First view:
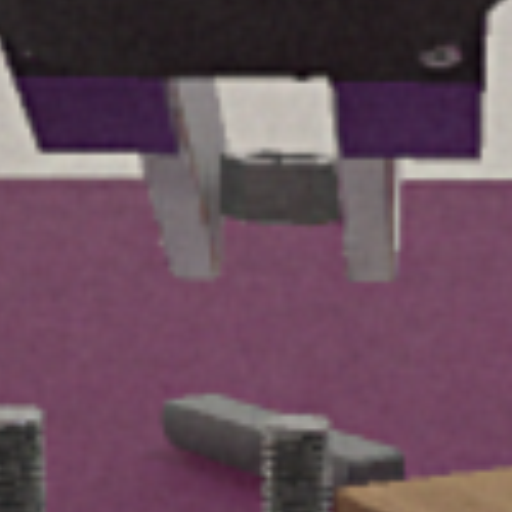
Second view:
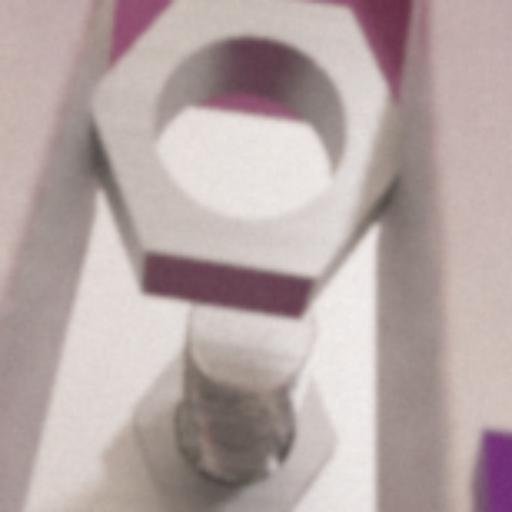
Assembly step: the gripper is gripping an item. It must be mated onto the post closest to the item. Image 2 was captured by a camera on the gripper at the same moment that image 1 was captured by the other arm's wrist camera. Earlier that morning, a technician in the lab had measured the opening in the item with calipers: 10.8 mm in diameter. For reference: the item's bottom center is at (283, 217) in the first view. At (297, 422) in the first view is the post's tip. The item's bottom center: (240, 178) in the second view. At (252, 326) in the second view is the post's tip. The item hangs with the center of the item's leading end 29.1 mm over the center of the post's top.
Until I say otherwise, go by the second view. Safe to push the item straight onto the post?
Not yet. Shift the item 2 mm right. Then push it straight on.

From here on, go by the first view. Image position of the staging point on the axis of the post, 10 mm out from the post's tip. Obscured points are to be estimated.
(297, 353)

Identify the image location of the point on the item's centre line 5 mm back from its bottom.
(284, 181)

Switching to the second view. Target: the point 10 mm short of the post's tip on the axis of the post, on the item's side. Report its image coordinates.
(259, 284)

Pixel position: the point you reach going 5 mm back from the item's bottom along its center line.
(246, 147)

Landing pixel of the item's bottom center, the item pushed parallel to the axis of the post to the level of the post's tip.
(223, 320)

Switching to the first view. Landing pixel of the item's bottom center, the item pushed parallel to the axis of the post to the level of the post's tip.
(282, 421)

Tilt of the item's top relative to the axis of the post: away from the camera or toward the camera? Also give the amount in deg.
0°
